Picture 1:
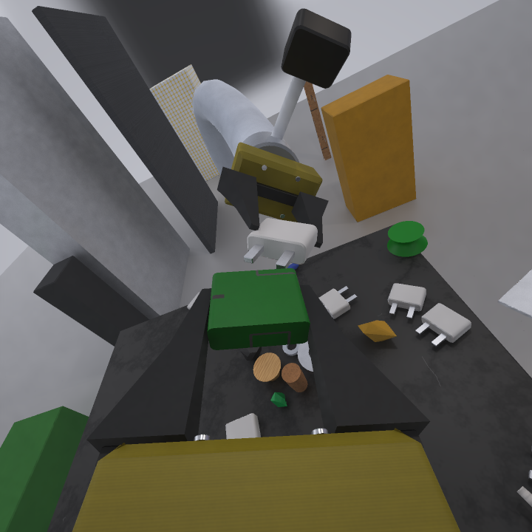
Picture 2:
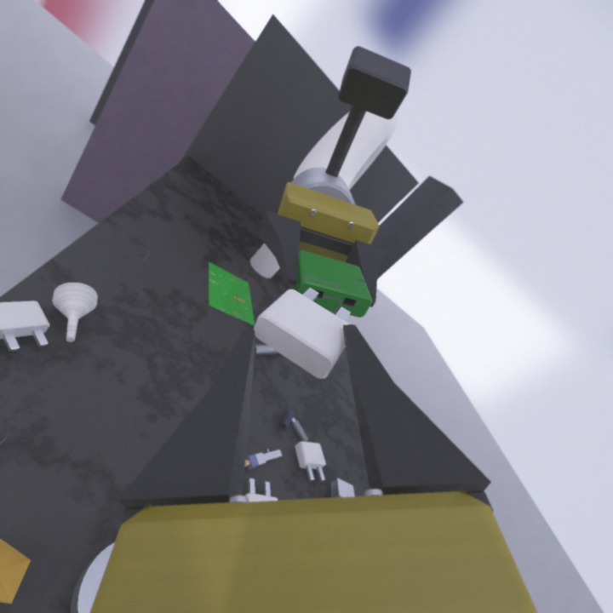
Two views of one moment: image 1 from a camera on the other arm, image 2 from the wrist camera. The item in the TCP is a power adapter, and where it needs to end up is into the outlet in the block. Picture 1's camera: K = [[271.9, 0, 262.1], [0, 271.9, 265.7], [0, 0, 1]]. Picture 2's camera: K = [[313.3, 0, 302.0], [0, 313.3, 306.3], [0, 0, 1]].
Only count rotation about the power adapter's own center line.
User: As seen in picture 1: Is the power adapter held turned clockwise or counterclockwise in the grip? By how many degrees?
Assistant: 23° counterclockwise
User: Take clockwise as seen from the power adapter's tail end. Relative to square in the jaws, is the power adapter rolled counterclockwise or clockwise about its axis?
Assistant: clockwise
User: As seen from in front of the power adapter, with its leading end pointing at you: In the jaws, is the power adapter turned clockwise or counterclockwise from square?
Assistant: counterclockwise
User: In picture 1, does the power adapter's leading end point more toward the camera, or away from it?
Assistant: toward
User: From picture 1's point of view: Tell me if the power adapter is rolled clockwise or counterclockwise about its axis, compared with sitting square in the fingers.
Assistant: counterclockwise
